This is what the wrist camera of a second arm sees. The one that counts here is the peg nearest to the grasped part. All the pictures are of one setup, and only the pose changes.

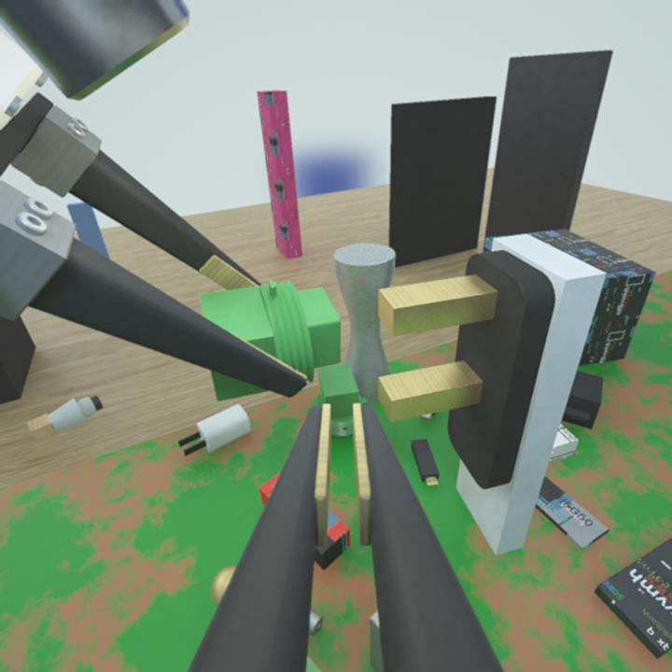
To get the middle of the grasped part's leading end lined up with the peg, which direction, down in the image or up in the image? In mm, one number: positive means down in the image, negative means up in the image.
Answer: -1.2

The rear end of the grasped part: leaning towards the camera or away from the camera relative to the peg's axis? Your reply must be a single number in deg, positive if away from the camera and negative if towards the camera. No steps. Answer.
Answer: -4

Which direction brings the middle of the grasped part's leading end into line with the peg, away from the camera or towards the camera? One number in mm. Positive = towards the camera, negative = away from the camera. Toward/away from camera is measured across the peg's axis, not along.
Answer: -2.3

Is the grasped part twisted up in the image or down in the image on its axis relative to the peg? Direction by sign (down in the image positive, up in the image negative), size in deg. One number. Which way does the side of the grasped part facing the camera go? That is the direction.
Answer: 4

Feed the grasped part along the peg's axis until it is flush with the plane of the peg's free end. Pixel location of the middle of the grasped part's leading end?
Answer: (387, 315)

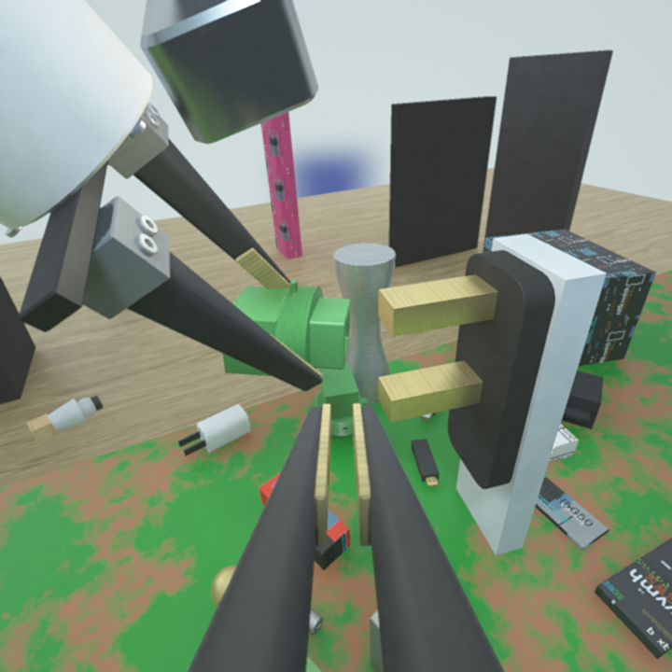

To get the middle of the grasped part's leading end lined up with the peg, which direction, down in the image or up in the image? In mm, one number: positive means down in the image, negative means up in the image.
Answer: -6.5

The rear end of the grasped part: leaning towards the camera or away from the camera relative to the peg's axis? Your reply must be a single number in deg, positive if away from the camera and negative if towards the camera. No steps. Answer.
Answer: 17

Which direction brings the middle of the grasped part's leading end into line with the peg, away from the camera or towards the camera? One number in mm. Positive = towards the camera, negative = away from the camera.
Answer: 4.4

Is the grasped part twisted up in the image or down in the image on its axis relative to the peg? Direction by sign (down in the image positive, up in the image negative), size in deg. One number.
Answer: -5

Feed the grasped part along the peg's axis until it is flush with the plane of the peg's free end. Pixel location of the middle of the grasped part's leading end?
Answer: (385, 326)

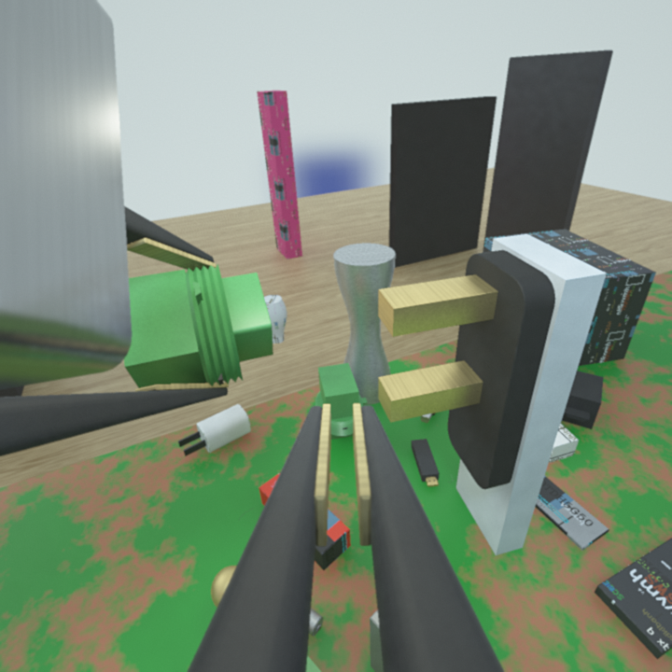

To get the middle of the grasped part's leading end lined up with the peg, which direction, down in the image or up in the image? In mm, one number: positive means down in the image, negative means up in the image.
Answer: 7.9

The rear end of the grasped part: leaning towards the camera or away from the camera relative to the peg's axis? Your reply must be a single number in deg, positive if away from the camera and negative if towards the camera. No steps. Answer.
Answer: -4

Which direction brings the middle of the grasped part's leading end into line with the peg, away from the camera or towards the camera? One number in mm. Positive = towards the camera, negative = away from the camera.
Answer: -4.4

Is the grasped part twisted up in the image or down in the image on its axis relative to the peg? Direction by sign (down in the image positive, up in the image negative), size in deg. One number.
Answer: 27

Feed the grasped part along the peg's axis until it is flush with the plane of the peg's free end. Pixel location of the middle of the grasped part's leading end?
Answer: (385, 295)

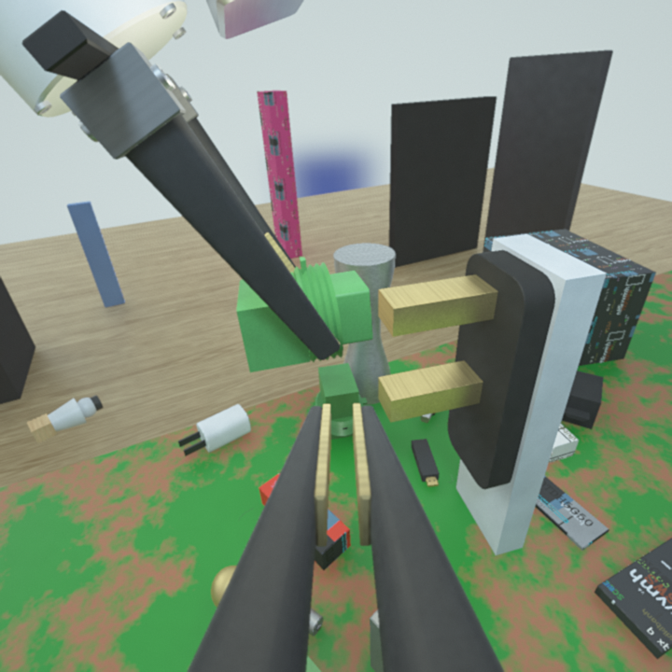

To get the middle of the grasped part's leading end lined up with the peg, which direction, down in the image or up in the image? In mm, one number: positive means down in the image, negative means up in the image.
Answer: 5.6

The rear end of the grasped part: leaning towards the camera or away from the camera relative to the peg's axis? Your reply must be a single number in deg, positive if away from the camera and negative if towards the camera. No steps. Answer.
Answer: 4

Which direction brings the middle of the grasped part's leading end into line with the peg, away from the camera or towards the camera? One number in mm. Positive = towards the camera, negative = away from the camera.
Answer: -4.4

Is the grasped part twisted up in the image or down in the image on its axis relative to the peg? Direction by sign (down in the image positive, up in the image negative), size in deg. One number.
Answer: -7

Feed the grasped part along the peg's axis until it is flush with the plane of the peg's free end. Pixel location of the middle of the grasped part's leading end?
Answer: (386, 300)

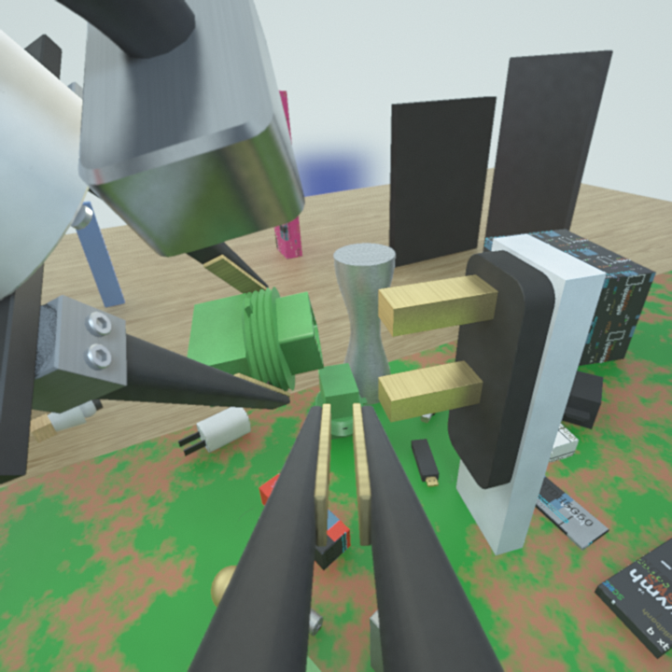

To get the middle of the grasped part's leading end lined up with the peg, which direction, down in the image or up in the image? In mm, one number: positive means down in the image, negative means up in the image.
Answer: -2.5

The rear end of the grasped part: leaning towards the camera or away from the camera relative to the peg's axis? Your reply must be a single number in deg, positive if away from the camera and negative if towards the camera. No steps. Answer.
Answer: 11

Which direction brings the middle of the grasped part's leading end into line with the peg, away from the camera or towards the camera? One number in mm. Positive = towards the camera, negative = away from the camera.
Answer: 2.1

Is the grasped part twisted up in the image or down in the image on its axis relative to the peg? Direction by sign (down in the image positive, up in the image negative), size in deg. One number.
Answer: 14

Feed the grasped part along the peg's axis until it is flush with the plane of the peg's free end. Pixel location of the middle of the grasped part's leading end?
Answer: (385, 318)

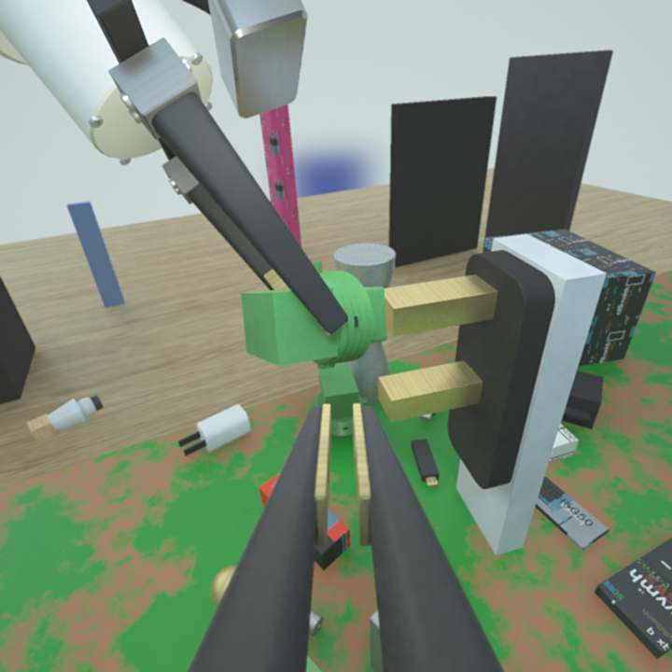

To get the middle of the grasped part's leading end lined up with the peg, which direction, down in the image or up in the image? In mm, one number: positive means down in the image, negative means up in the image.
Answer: 1.2

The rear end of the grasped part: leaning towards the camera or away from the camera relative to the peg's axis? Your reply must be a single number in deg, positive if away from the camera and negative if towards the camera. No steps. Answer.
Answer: -18

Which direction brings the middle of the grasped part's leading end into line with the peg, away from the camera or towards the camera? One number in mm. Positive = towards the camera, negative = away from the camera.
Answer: 1.8

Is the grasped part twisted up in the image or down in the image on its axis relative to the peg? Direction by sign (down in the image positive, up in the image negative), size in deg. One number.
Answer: -23

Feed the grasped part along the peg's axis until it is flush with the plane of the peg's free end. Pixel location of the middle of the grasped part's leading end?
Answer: (384, 310)
